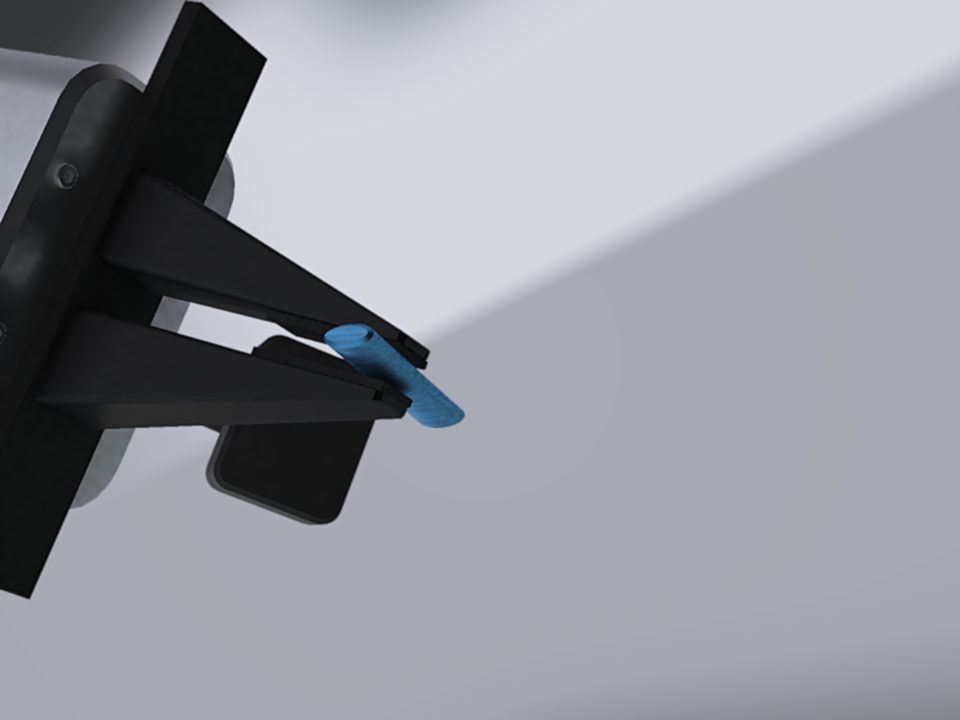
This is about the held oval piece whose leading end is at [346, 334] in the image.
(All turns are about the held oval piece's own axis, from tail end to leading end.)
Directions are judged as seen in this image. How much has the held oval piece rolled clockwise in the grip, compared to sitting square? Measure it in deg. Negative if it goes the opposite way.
-15
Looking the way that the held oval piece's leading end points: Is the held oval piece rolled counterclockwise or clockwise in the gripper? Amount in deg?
Clockwise, 15 deg
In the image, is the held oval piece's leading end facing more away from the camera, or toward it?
Toward
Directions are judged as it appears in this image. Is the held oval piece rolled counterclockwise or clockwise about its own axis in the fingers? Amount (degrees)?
Counterclockwise, 15 deg
